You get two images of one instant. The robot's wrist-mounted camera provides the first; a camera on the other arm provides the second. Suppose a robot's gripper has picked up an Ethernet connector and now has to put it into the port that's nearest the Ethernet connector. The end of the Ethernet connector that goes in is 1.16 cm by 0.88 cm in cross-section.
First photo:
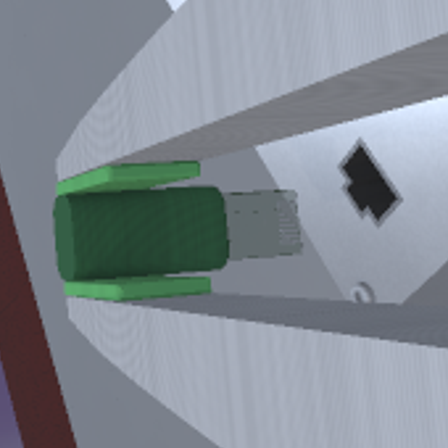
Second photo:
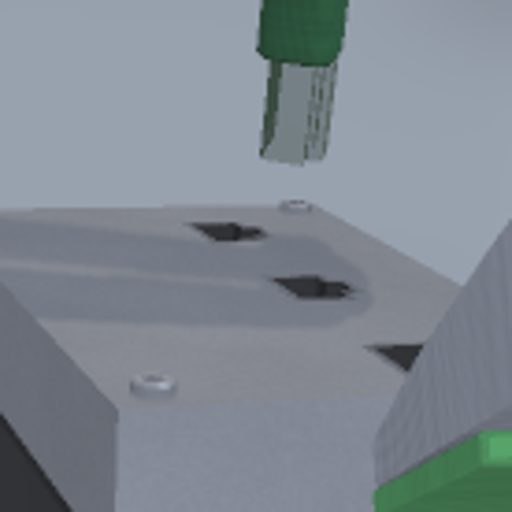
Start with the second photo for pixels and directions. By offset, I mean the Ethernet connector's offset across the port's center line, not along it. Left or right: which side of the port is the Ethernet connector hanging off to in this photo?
right
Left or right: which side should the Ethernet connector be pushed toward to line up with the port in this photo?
left
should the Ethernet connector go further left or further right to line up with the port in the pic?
further left
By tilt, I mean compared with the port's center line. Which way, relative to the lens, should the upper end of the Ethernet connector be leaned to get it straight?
Away from the lens
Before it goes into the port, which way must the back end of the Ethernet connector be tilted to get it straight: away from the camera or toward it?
The back end must be tilted 8° away from the camera.
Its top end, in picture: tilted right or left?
right
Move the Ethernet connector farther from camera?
No
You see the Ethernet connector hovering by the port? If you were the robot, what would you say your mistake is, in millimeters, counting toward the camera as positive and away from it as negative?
-3.0 mm
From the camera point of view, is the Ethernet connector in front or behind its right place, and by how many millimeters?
Behind, 3.0 mm
